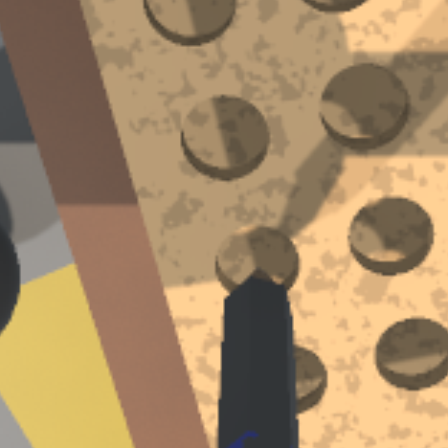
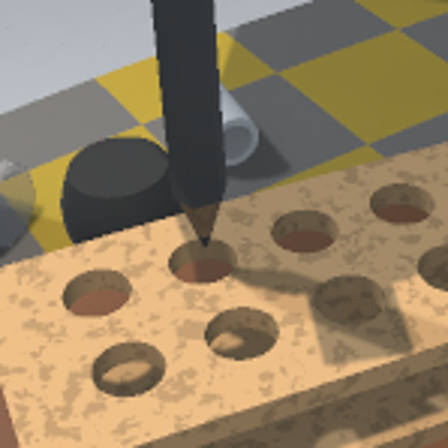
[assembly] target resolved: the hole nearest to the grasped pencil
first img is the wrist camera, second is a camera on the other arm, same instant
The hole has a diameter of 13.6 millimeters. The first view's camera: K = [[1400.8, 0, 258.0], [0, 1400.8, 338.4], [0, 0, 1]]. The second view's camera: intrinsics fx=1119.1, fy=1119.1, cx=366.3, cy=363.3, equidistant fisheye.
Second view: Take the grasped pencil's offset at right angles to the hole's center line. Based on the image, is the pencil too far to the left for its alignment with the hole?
No
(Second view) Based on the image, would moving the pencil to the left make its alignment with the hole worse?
No
